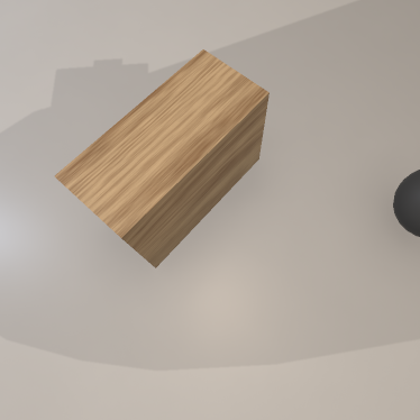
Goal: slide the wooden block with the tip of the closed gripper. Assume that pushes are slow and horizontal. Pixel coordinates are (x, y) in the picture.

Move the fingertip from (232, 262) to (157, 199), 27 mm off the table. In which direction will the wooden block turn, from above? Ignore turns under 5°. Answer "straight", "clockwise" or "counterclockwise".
clockwise
